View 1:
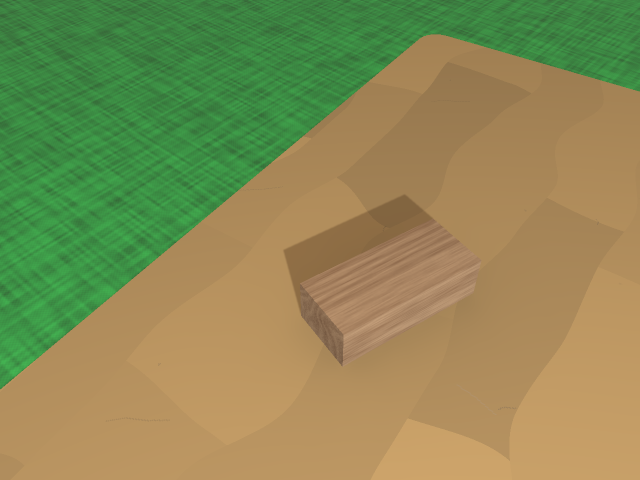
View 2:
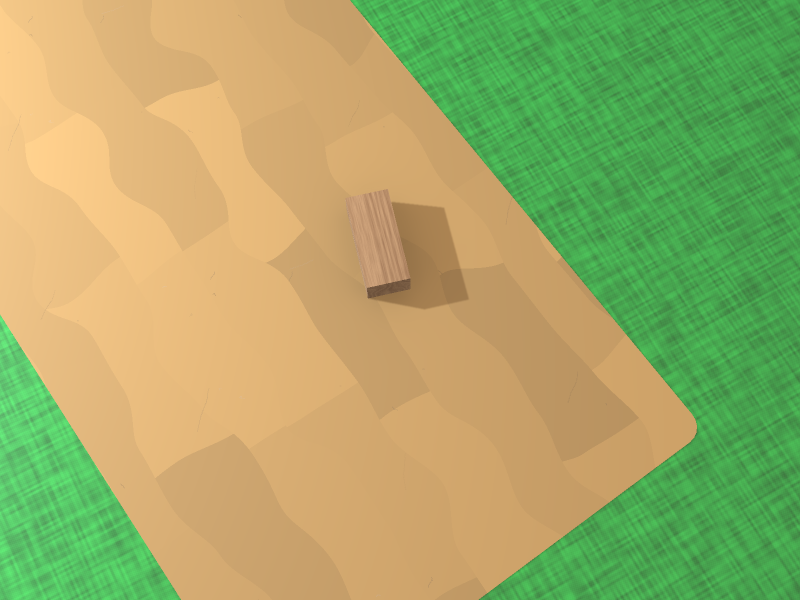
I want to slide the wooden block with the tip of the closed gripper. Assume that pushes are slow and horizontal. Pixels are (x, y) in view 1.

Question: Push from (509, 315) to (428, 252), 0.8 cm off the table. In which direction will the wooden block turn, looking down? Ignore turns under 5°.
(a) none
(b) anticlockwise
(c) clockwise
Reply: b
